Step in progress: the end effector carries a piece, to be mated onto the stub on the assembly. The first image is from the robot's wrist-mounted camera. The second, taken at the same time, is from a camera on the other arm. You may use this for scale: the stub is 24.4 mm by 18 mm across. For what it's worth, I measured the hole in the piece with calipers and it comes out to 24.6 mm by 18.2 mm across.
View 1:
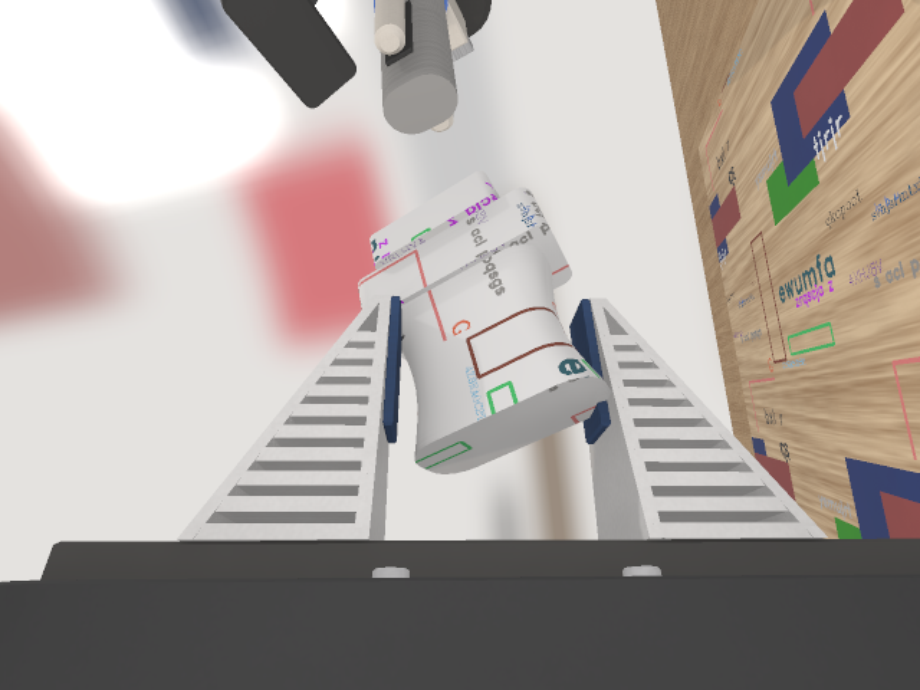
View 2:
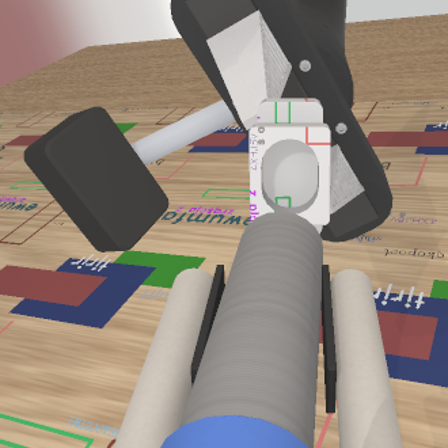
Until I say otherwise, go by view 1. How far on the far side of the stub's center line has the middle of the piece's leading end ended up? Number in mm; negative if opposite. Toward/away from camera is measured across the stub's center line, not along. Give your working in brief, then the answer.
View 1: leading end at (448, 236), stub at (420, 106)
View 2: leading end at (289, 177), stub at (281, 261)
Let g be the gap along the axis, d the offset away from view 1's camera, and s the offset to the right in view 1
s ≈ 4.1 mm
In view 1 it looks 30.1 mm out along the axis: 0.6 g + 0.8 d - 0.02 s = 30.1
In view 2 it looks -2.2 mm across the axis (right is positive): 0.83 d + 0.56 s = -2.2
Solving: g = 57.5 mm, d = -5.4 mm
Answer: -5.4

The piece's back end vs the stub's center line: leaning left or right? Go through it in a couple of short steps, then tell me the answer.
Leading end at (448, 236)
50 mm back along its center line: (504, 406)
If it were straight, that would be at (468, 426)
The difference has a component of 35.6 px right
At about 4.97 px/mm, that's 35.6 / 4.97 = 7.2 mm
Its back end leans asin(7.2 / 50) = 8° that way, so its leading end points left
Answer: right

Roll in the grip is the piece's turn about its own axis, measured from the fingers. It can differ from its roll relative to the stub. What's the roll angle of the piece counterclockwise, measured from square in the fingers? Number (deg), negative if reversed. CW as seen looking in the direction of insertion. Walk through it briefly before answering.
Across its leading end, its midline runs from (395, 266) to (503, 204)
Square in the fingers, that would run from (384, 244) to (508, 228)
So it's rolled about 30° counterclockwise
Answer: 30

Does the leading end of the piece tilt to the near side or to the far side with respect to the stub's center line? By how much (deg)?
8 degrees to the far side

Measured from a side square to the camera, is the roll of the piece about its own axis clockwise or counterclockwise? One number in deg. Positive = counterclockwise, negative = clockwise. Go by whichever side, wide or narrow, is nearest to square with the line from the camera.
15

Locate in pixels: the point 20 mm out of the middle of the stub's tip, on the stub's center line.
(424, 151)

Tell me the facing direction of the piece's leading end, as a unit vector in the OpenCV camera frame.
[-0.23, -0.78, 0.58]

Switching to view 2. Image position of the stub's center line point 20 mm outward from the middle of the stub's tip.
(289, 217)

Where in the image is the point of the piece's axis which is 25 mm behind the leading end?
(290, 161)

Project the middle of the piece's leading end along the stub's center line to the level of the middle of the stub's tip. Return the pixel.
(267, 283)

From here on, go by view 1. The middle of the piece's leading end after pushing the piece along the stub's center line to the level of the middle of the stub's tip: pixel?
(431, 89)

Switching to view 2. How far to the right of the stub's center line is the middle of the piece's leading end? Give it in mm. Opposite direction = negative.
-2.1
